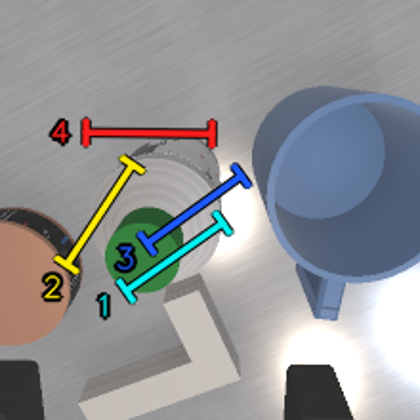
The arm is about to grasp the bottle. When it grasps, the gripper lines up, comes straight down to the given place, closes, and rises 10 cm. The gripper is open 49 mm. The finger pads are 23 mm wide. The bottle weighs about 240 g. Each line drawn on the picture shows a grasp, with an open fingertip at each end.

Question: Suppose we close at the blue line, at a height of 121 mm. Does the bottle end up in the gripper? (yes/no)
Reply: no
